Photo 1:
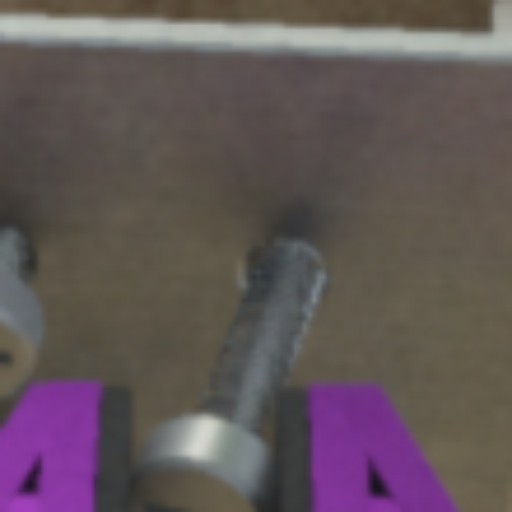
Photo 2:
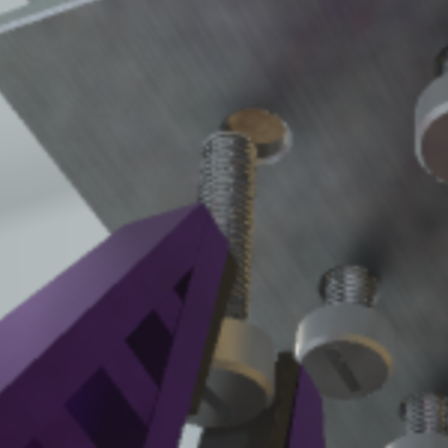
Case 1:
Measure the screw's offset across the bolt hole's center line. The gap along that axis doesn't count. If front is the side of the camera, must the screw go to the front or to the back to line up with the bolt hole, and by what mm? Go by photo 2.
To the front, 1 mm.
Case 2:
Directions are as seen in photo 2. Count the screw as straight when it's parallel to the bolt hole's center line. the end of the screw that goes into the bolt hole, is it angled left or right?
left
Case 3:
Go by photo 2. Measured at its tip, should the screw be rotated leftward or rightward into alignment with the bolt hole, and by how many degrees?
Rightward, 5°
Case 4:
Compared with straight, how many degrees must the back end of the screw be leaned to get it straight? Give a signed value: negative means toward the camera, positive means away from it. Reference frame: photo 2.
-7°
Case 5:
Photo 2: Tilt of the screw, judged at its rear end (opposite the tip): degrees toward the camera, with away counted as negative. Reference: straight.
-7°
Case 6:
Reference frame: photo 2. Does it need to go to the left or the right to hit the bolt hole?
right
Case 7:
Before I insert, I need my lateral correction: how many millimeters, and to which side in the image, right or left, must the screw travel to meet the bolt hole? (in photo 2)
2 mm, right
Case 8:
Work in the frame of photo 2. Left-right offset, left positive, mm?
2 mm
